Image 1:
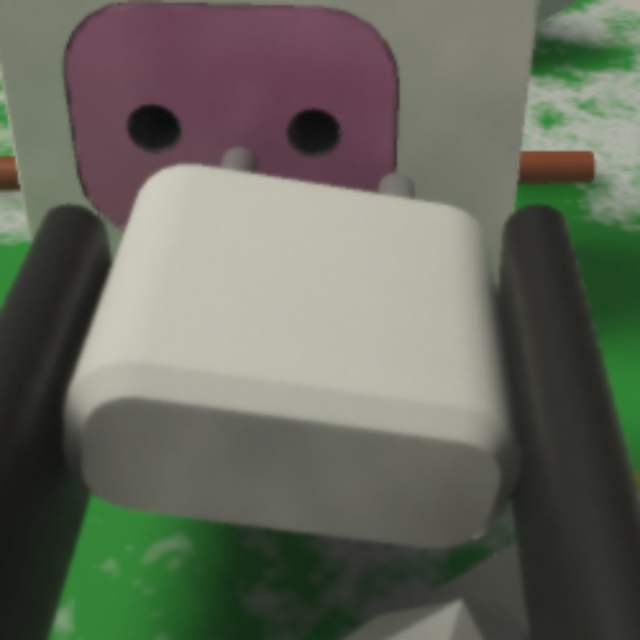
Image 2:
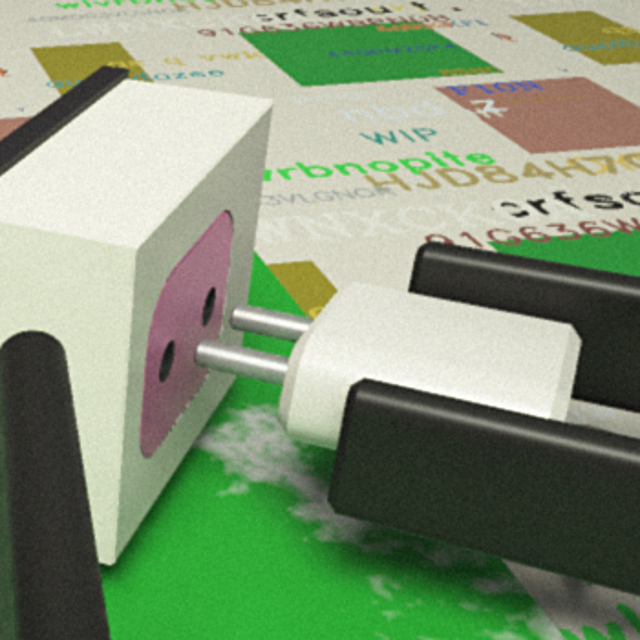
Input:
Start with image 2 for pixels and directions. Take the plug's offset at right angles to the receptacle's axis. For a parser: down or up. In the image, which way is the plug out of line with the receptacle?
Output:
up
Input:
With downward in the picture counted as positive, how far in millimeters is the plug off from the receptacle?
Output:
-1.0 mm
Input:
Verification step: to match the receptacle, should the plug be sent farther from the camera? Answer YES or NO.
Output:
NO
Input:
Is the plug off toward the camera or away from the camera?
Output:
away from the camera
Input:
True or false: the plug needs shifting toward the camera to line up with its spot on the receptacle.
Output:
True
